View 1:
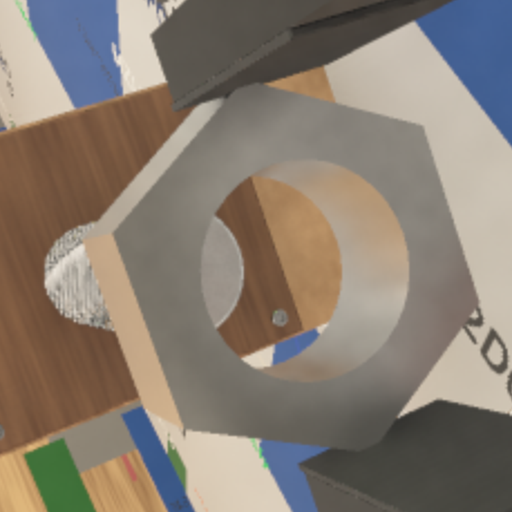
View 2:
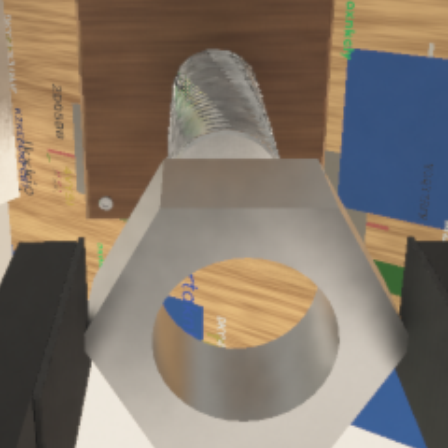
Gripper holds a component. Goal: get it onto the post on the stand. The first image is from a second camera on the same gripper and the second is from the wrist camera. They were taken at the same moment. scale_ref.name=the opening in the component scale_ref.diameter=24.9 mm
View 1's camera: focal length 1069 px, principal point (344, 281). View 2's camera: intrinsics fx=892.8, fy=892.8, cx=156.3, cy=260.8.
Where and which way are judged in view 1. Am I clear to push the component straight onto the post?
Yes. It's lined up and straight, so slide it straight on.
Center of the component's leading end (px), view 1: (253, 272)
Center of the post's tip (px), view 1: (177, 272)
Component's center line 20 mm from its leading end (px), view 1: (307, 270)
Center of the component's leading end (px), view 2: (237, 277)
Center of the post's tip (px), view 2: (225, 188)
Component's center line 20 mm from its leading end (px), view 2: (245, 341)
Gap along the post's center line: 40.6 mm
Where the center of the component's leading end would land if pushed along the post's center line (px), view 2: (227, 189)
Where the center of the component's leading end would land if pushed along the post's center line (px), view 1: (177, 274)
